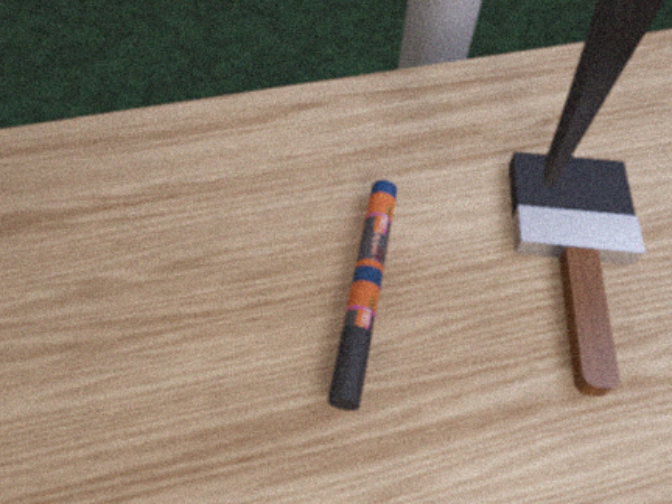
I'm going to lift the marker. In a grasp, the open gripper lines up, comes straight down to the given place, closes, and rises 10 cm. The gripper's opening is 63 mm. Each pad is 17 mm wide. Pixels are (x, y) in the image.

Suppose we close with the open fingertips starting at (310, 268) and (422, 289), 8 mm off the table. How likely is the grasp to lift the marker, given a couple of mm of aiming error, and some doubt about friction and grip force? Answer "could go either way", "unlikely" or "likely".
likely
